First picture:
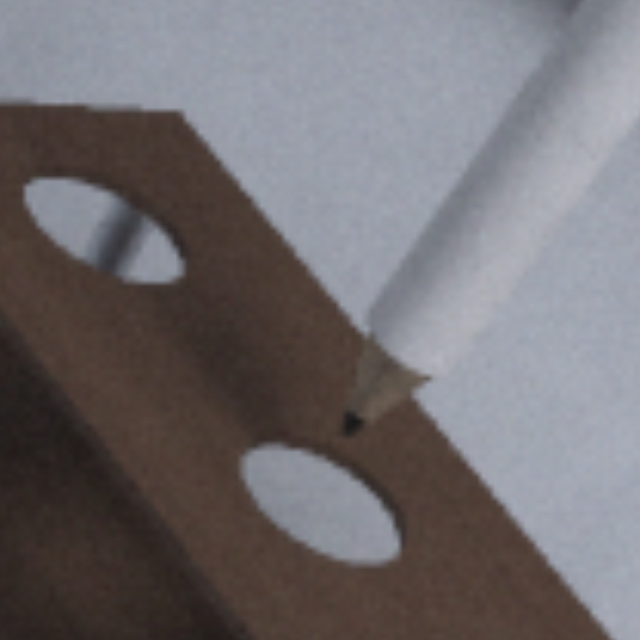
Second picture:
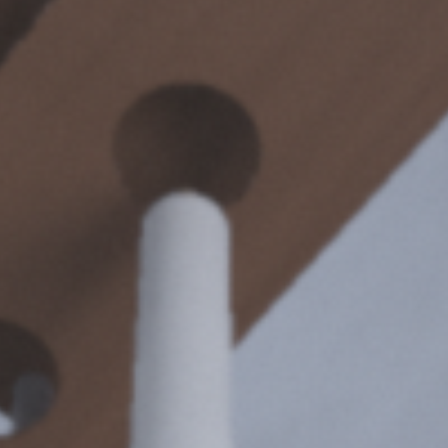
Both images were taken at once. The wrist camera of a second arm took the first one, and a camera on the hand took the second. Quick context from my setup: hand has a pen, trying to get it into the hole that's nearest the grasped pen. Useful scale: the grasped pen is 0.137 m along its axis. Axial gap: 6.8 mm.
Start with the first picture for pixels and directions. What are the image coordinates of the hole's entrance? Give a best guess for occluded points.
(325, 498)
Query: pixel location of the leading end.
(344, 433)
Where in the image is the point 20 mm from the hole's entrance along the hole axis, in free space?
(429, 334)
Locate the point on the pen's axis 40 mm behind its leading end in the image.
(591, 85)
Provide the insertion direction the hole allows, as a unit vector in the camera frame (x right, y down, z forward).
[-0.54, 0.64, 0.54]
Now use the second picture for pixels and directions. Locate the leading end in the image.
(186, 191)
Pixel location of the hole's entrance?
(186, 152)
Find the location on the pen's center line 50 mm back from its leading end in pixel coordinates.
(182, 401)
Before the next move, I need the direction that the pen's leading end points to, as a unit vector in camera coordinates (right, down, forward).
[-0.08, -0.52, 0.85]
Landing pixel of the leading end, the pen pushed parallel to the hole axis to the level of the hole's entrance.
(184, 165)
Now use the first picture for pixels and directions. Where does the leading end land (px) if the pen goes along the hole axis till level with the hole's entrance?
(310, 488)
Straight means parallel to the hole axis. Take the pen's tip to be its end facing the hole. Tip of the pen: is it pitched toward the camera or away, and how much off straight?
Toward, 2°
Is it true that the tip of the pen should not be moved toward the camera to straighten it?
Yes
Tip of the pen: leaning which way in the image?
Left
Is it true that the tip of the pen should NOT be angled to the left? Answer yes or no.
yes
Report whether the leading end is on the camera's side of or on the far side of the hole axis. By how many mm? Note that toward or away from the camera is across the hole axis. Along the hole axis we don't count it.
0 mm
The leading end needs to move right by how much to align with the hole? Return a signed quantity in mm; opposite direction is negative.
2
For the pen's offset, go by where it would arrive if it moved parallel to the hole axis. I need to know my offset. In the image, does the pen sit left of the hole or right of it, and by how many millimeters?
Left of it, 2 mm
